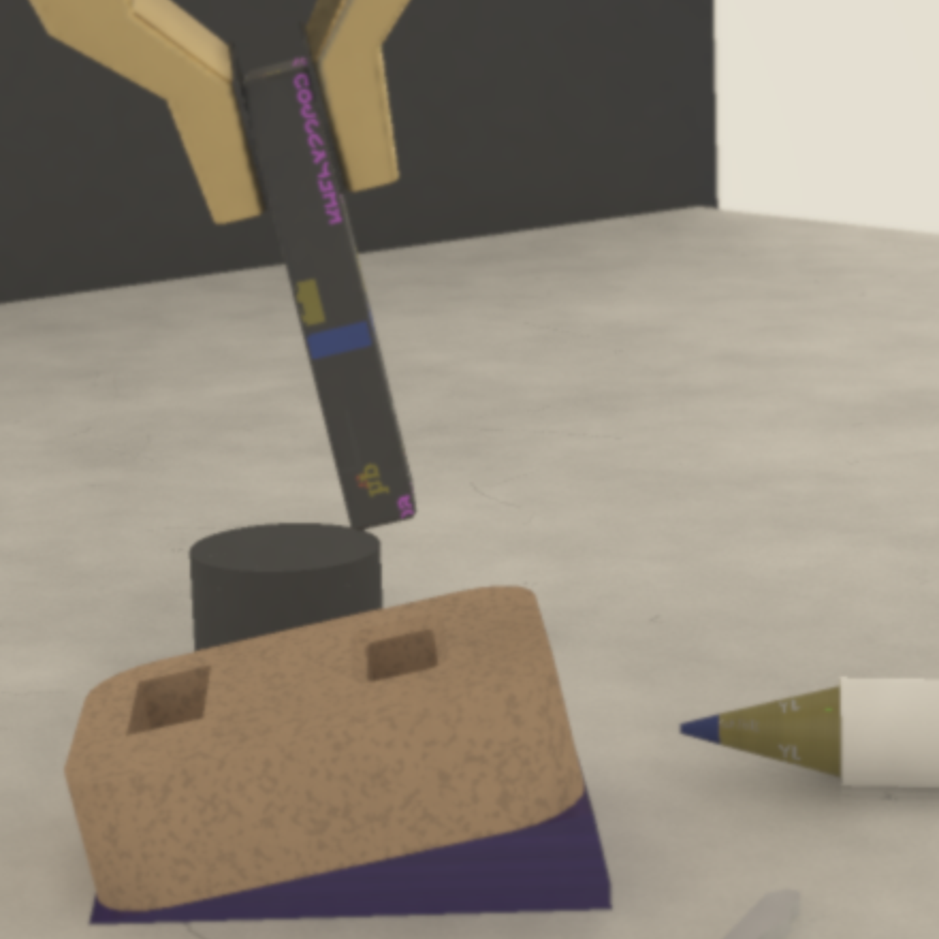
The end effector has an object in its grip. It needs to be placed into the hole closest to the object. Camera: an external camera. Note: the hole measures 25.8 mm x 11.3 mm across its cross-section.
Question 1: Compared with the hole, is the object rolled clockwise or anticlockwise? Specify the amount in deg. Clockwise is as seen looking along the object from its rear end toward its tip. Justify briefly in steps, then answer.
Across its tip, its midline runs from (356, 513) to (410, 500)
Matched to the hole, that would run from (356, 513) to (410, 500)
So it's rolled about 0°
Answer: 0°
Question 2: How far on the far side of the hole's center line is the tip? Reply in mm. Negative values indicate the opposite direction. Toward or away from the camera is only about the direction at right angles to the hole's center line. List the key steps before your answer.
Tip at (383, 507), hole at (398, 647)
Gap along the axis ≈ 22.4 mm
Pushed straight in, it lands at (416, 639)
Its miss has a component of 2.8 px further from the camera
Scale that way ≈ 1.81 px/mm
Offset = 2.8 / 1.81 = 1.5 mm
Answer: 1.5
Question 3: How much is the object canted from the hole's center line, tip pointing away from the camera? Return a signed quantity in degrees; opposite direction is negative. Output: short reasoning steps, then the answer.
If it were straight, the object would be seen about 76° from end-on
It's seen about 76° from end-on
Its rear end leans 76 - 76 = 0°
Answer: 0
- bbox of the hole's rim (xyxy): [363, 616, 436, 679]
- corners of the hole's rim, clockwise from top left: (363, 631), (430, 616), (436, 663), (365, 679)
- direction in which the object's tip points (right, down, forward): [0.24, 0.96, 0.14]
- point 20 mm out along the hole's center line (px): (369, 528)
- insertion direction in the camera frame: [0.24, 0.96, 0.14]
